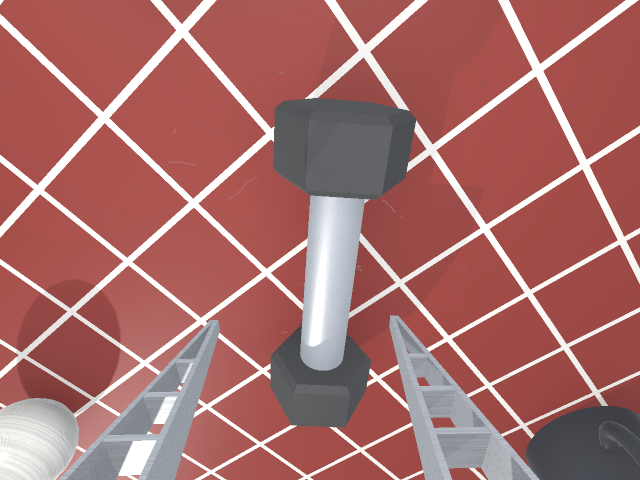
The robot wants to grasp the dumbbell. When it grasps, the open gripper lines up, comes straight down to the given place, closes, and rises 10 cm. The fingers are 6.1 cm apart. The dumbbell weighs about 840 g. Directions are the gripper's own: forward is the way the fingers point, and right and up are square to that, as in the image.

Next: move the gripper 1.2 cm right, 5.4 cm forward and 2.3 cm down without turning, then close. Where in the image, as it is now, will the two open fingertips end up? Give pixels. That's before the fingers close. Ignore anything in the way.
(274, 290) and (391, 287)

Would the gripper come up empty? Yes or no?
No

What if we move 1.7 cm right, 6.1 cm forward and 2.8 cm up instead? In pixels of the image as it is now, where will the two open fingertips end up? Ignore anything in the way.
(276, 193) and (405, 189)

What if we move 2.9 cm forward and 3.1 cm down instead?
(244, 336) and (374, 333)

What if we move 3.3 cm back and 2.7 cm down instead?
(206, 463) and (403, 459)

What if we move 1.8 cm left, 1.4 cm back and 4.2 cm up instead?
(116, 237) and (341, 231)

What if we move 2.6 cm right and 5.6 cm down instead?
(298, 427) and (441, 423)

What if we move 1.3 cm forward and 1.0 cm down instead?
(231, 322) and (382, 318)

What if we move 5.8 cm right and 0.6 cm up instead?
(382, 307) and (557, 302)

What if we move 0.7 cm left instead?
(199, 325) and (370, 320)
